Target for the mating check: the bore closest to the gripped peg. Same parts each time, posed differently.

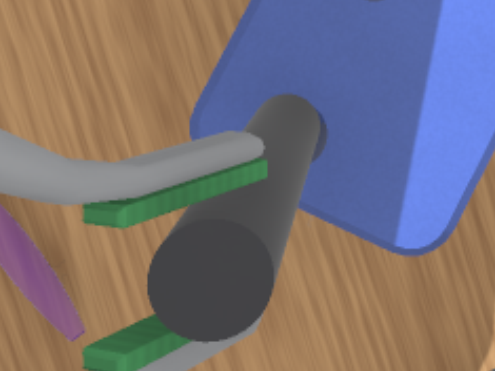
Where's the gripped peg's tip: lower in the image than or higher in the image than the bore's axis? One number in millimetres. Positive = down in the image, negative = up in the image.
-1.7
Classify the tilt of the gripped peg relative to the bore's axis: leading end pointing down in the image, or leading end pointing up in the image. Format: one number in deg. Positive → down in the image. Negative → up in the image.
1
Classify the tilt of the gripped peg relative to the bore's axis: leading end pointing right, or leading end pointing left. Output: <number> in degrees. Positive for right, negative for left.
-2
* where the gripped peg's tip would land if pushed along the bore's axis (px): (287, 124)

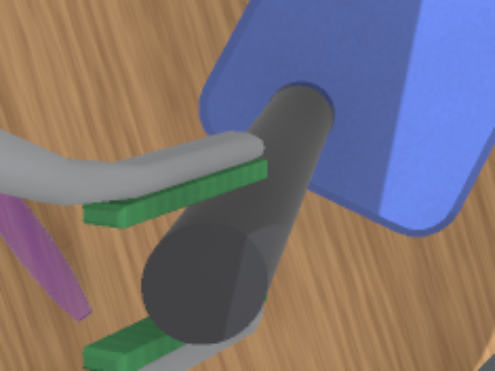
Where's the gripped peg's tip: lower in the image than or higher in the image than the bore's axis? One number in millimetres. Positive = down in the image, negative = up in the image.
0.0
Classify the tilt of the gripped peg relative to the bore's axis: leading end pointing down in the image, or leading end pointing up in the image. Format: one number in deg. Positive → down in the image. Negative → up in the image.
0
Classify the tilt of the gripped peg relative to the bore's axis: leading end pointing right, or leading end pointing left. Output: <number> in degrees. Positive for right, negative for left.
0
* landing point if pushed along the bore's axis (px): (300, 115)

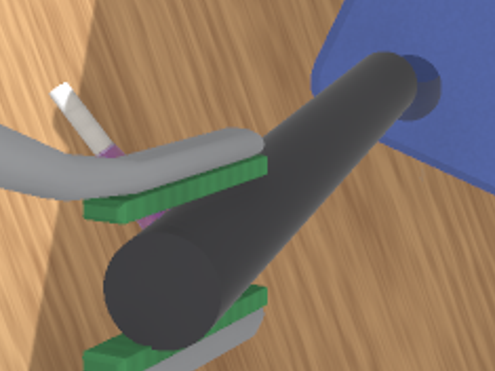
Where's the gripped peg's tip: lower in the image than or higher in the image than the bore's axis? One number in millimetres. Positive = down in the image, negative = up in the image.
-1.9
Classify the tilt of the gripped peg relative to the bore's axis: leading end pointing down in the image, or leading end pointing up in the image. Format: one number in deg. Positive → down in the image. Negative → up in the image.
-3
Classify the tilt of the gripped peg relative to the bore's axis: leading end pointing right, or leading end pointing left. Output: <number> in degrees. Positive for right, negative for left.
9
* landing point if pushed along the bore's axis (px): (388, 77)

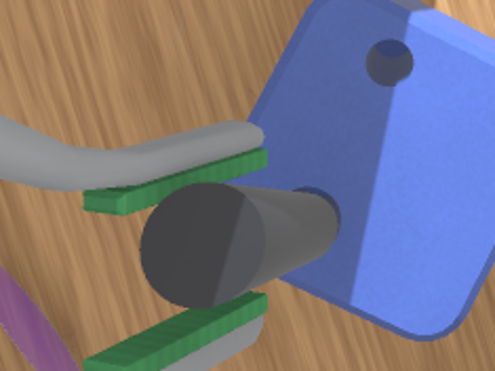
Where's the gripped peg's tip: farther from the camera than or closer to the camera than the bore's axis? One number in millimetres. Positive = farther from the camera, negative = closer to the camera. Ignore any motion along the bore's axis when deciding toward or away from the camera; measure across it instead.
0.2
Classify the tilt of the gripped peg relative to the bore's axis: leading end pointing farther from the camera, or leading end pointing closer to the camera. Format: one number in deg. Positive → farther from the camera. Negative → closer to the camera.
14
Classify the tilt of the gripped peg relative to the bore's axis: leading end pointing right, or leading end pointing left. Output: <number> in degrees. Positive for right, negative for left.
6
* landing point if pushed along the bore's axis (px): (305, 222)

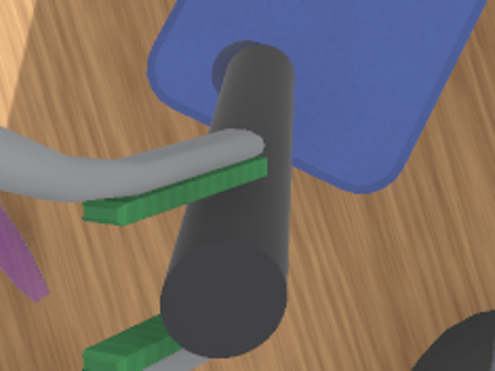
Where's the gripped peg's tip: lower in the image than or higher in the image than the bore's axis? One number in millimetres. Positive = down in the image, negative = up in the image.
0.0
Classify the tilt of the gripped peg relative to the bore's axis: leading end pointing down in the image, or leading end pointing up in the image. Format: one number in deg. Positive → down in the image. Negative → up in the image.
-10
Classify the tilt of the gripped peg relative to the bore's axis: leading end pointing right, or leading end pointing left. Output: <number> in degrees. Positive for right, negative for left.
-6
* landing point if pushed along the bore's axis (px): (269, 73)
